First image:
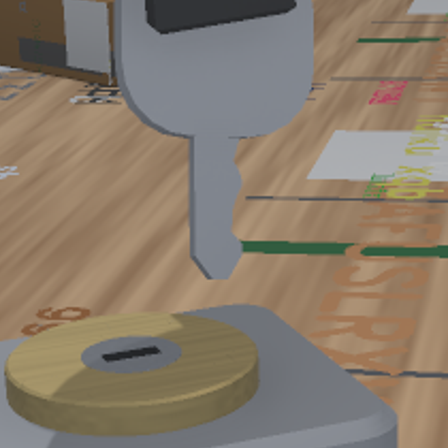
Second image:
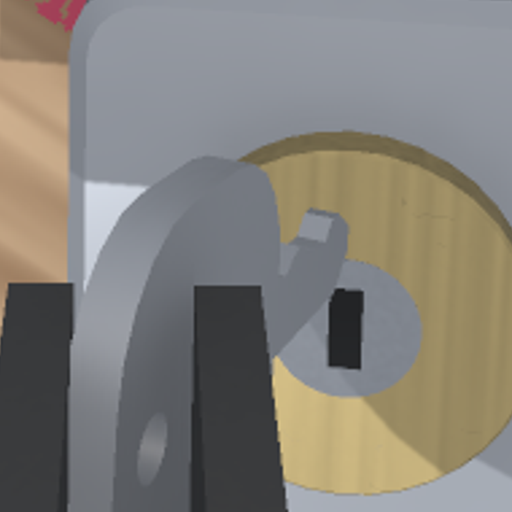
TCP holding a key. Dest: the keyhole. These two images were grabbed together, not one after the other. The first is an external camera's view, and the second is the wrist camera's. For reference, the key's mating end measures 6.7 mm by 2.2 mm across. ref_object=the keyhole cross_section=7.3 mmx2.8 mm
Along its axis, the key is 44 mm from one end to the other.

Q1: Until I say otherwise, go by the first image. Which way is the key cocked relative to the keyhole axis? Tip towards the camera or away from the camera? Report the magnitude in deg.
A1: Towards, 18.4°
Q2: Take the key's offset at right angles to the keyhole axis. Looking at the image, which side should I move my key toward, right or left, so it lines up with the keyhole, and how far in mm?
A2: Left, 11.4 mm
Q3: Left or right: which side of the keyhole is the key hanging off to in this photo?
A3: right
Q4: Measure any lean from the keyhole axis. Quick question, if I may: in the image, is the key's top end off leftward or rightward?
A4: It is off 2.5° rightward.
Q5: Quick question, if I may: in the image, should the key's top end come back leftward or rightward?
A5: It should come back 2.5° leftward.
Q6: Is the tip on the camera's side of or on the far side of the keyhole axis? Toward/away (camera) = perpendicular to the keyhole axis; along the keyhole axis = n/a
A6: Far side
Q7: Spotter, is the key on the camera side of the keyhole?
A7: No
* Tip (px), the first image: (217, 279)
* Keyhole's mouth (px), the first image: (131, 354)
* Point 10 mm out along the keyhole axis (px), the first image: (126, 278)
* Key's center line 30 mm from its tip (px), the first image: (215, 44)
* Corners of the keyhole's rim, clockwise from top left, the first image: (100, 355), (155, 345), (162, 353), (106, 362)
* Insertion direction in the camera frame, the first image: [0.05, 0.96, 0.29]
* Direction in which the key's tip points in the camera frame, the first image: [0.01, 1.00, -0.03]
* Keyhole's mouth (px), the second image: (345, 328)
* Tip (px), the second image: (334, 235)
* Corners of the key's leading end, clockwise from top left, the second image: (321, 219), (348, 225), (347, 250), (319, 245)
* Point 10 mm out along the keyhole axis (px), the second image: (343, 396)
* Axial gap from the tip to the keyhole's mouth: 0.0076 m
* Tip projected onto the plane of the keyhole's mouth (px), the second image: (336, 191)
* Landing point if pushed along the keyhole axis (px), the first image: (220, 335)
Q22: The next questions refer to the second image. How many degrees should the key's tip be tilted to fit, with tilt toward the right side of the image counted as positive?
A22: -16.6°
